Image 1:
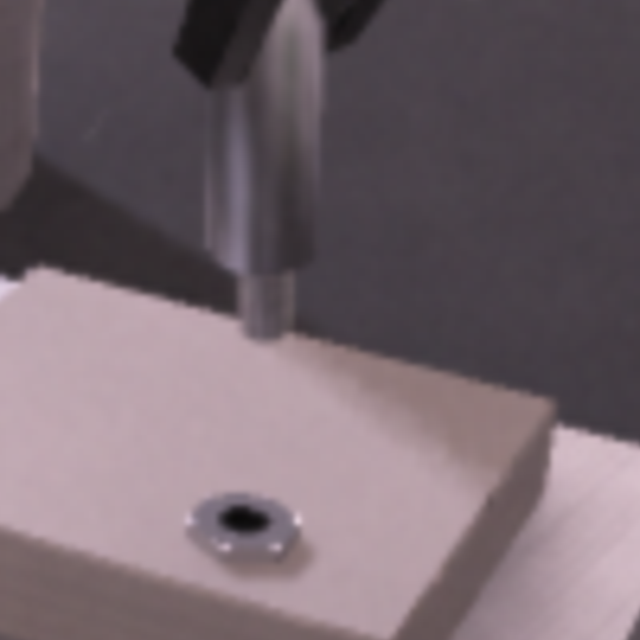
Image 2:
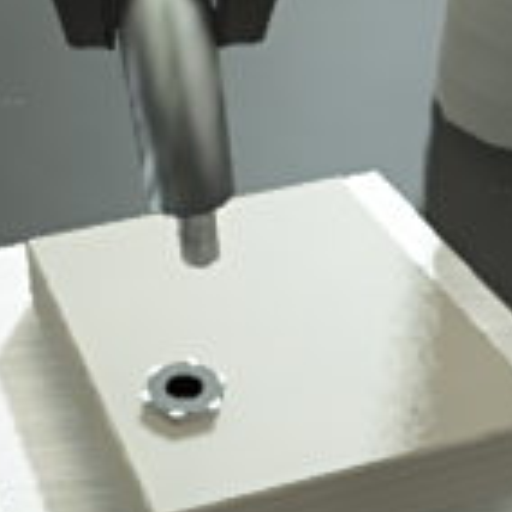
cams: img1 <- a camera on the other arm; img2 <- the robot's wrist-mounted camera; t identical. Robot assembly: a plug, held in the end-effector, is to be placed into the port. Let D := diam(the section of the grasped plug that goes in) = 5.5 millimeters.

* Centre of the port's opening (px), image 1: [244, 520]
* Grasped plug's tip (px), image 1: [264, 334]
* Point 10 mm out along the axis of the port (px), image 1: [251, 442]
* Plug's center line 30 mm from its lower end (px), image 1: [264, 87]
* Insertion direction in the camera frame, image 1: [-0.11, 0.92, 0.38]
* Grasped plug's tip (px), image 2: [201, 260]
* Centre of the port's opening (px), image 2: [184, 387]
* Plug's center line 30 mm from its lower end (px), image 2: [171, 61]
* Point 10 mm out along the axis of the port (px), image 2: [184, 335]
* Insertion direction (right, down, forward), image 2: [0.04, 0.76, 0.64]
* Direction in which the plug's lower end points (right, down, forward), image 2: [0.17, 0.76, 0.63]
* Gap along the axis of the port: 22 mm
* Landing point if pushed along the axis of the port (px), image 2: [200, 380]
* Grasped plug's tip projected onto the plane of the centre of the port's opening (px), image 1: [248, 507]
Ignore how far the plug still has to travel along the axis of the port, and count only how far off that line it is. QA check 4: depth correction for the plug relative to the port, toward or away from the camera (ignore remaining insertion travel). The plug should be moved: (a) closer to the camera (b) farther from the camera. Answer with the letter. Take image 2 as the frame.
a
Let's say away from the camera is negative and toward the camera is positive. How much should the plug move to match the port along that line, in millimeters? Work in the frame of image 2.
+2 mm
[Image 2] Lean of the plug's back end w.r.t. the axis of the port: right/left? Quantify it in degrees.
Left, 8°
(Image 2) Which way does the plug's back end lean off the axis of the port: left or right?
Left
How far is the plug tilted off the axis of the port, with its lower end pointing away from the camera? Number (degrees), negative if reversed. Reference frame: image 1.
6
